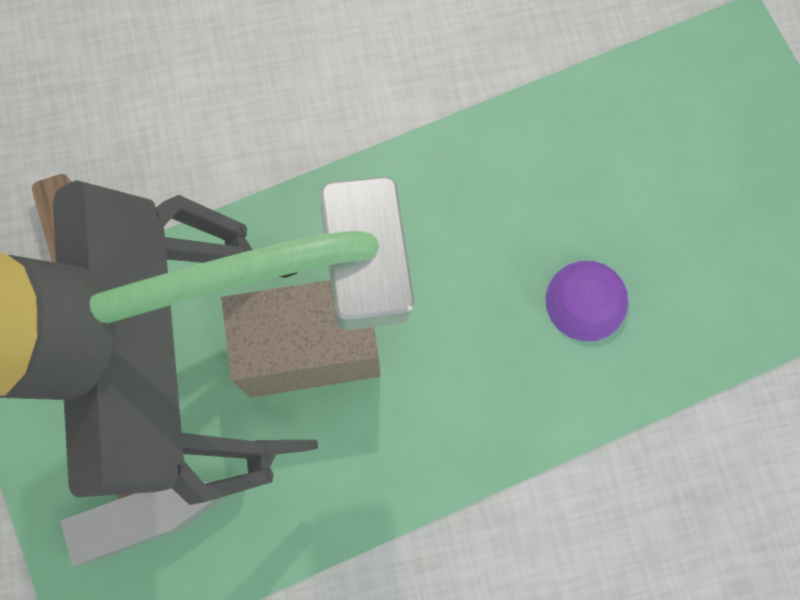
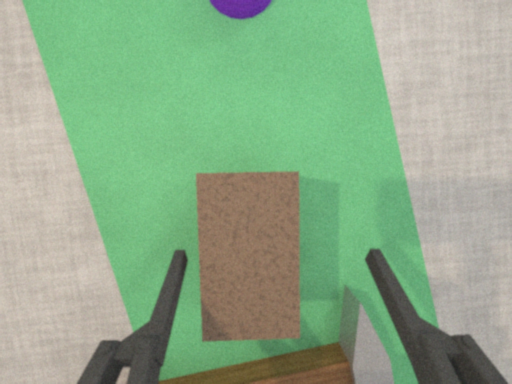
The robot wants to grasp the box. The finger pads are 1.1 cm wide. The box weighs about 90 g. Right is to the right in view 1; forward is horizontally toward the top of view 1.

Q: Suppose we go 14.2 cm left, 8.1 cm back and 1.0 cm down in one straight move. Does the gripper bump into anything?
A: Yes.
